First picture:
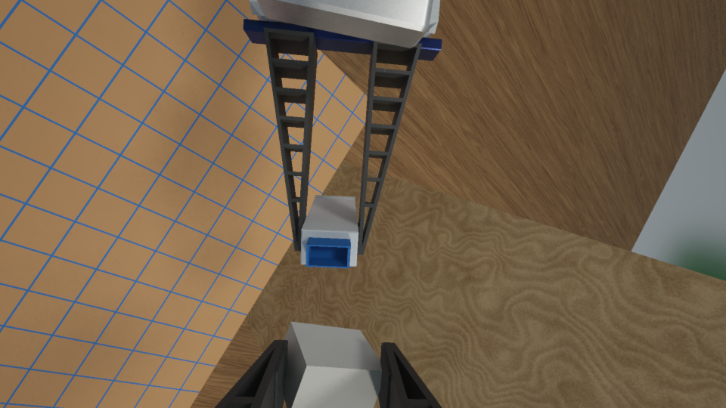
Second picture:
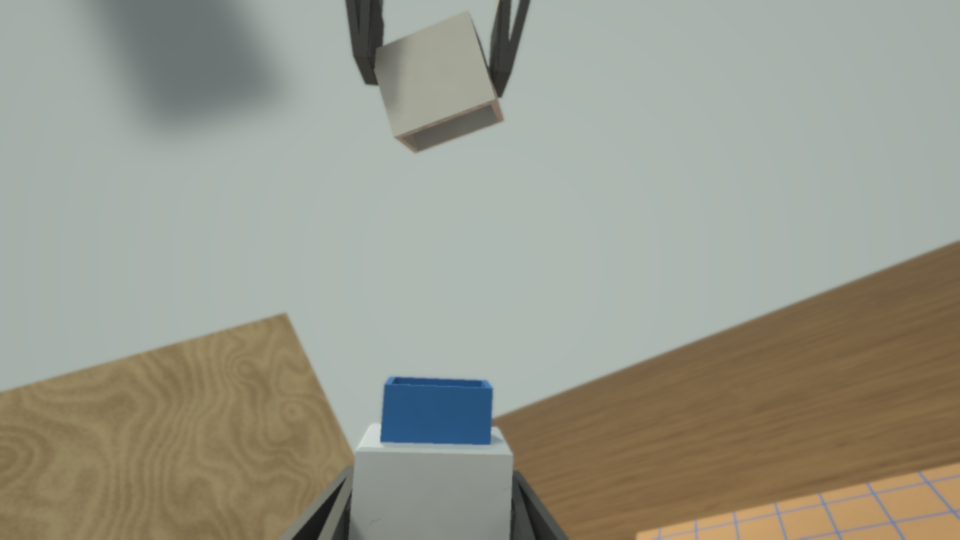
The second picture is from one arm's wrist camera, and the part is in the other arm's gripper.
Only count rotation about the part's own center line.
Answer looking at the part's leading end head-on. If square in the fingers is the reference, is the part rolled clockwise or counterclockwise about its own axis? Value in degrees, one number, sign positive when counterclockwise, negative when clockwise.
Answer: 17.5
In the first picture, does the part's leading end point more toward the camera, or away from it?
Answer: Away
